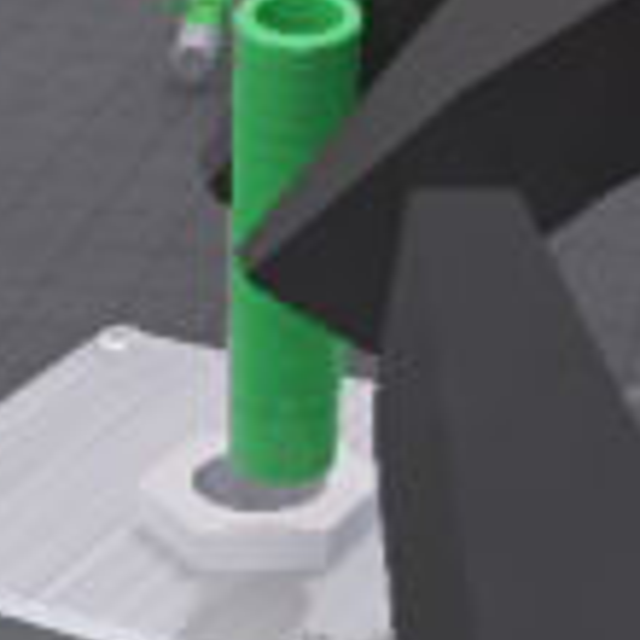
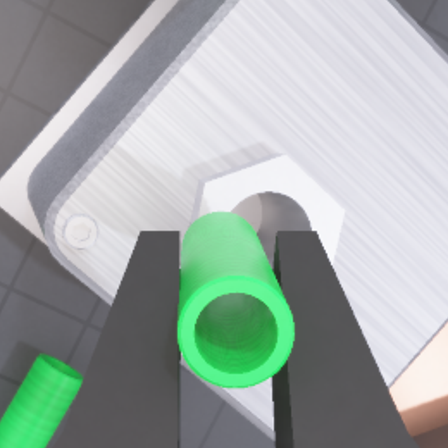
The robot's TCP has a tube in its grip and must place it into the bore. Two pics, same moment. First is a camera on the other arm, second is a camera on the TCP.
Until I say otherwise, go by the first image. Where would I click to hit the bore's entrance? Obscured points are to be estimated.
(260, 479)
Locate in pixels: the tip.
(282, 450)
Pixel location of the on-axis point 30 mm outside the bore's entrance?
(254, 193)
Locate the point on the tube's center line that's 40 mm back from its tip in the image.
(296, 80)
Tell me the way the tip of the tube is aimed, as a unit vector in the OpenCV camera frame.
[0.03, 0.81, 0.59]
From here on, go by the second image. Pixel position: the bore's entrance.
(267, 238)
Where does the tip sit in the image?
(220, 250)
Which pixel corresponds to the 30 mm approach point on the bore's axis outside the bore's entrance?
(338, 278)
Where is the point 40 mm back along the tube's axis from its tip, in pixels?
(233, 317)
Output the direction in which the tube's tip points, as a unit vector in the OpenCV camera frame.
[0.00, -0.20, 0.98]
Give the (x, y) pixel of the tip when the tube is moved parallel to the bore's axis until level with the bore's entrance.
(208, 241)
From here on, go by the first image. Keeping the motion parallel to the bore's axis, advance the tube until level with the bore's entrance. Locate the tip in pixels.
(283, 519)
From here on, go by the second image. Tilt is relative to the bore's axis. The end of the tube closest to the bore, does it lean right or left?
It leans right.
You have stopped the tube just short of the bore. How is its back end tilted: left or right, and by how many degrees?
Left, 12°
